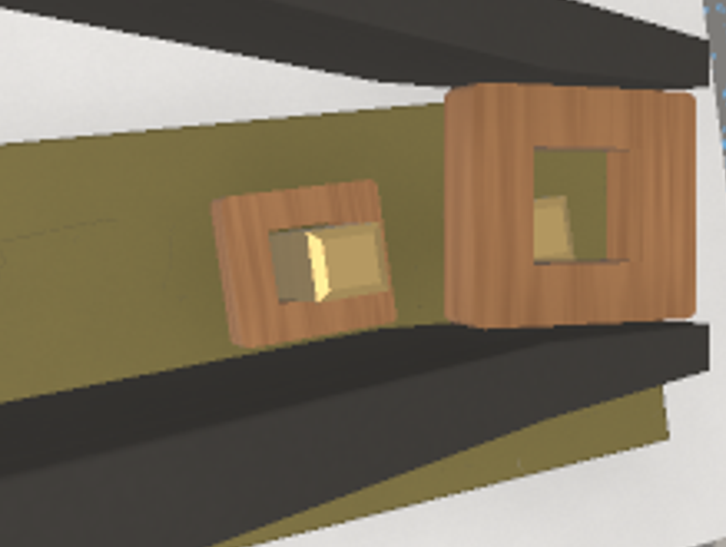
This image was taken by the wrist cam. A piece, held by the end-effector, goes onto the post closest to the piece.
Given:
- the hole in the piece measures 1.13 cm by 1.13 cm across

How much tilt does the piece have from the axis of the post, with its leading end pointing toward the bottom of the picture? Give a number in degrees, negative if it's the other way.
-2

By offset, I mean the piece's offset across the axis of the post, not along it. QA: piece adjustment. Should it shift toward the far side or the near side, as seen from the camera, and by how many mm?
Near side, 1.9 mm

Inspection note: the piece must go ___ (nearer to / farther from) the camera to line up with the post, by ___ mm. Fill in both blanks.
Nearer to, 1.9 mm

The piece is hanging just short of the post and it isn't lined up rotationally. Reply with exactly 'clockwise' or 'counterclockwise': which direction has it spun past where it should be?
clockwise
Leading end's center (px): (555, 205)
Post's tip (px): (351, 261)
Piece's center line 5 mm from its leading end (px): (573, 205)
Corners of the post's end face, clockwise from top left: (321, 240), (373, 233), (380, 282), (329, 291)
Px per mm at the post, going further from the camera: 7.2
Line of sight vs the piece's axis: 21°

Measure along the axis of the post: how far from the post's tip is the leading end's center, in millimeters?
Unclear from nearly end-on: about 56 to 79 mm. A look from the side would settle it.
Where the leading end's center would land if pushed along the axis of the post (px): (364, 221)
